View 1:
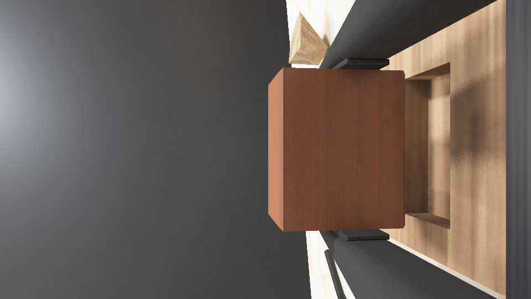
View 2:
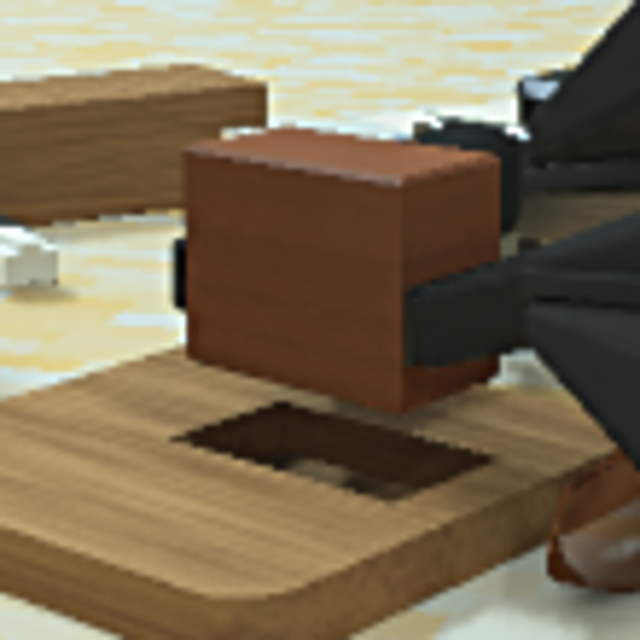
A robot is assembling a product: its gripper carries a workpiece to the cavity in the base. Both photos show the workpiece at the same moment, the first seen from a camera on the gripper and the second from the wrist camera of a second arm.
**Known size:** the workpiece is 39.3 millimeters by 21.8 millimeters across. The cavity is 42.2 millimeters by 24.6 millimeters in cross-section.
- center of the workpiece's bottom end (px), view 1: [387, 149]
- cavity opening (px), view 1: [424, 146]
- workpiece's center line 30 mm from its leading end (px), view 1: [280, 149]
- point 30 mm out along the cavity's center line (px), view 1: [320, 146]
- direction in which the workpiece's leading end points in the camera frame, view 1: [0.99, 0.00, 0.12]
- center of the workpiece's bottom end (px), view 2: [340, 372]
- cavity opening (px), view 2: [332, 448]
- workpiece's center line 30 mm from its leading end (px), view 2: [339, 164]
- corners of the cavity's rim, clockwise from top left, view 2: [166, 438], [279, 400], [503, 458], [392, 503]
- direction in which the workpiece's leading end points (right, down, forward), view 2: [0.02, 0.98, 0.22]
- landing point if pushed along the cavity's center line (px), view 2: [340, 448]
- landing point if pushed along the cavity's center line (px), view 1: [426, 149]
